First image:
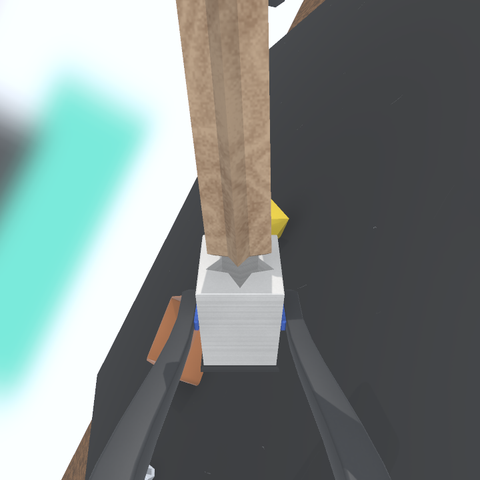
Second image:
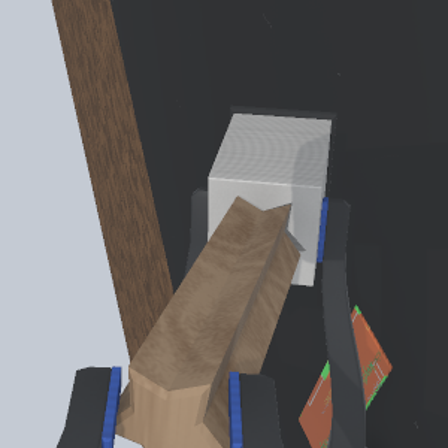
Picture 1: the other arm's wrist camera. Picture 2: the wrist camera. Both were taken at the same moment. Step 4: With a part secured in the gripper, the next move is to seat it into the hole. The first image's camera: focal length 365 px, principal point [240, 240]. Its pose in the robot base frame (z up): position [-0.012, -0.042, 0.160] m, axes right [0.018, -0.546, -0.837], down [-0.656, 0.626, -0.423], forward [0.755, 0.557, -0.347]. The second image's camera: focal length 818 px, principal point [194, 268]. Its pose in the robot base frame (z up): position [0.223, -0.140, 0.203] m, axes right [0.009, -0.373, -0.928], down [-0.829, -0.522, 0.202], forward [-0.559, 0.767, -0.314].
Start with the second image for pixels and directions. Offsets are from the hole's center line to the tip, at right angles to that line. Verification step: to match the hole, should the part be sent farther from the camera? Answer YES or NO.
YES
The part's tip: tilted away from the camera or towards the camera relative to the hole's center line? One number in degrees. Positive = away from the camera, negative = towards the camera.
8
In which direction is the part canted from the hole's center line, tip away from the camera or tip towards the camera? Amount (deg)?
Away, 8°
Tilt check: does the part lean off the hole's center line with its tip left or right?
Right
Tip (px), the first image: [239, 250]
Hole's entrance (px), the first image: [239, 261]
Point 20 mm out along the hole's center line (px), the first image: [239, 222]
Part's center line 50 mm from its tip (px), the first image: [231, 124]
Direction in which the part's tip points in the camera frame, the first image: [0.06, 0.85, 0.52]
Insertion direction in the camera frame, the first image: [0.00, 0.76, 0.65]
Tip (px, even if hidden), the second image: [260, 233]
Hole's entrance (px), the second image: [261, 234]
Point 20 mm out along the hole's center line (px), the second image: [252, 270]
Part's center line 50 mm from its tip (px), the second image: [223, 306]
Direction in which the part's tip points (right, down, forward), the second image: [0.25, -0.39, 0.88]
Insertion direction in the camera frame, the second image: [0.19, -0.54, 0.82]
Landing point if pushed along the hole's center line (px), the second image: [262, 226]
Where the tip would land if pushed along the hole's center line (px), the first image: [239, 257]
